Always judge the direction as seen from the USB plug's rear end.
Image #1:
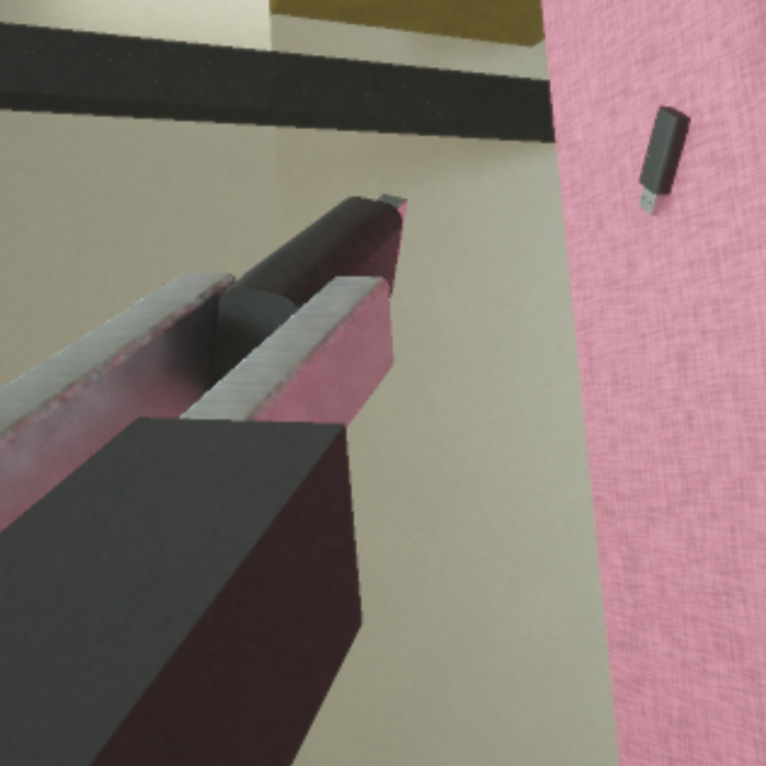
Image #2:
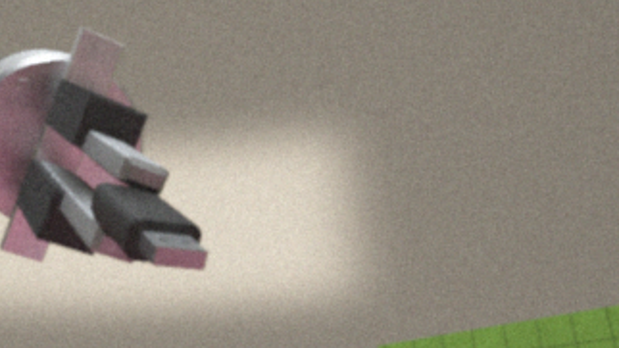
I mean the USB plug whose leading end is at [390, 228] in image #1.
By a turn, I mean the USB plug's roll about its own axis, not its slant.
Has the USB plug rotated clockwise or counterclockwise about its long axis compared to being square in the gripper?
Clockwise
